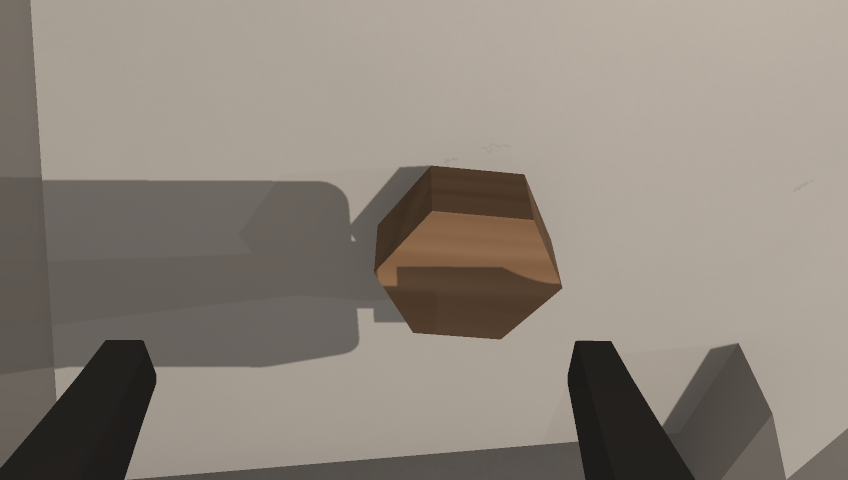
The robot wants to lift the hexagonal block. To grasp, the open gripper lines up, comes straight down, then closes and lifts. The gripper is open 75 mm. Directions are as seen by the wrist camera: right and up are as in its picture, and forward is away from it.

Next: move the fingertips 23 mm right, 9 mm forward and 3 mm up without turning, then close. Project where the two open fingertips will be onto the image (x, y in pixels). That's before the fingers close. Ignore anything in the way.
(289, 335) and (680, 336)

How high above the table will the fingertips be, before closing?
20 mm

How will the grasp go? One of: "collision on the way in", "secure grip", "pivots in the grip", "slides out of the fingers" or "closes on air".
closes on air

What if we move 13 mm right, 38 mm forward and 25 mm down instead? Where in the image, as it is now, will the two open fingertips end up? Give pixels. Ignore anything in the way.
(270, 437) and (589, 437)

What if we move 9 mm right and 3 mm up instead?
(200, 342) and (621, 343)

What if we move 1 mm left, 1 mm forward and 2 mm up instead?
(145, 344) and (561, 344)

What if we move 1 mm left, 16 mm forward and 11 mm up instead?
(177, 291) and (550, 292)
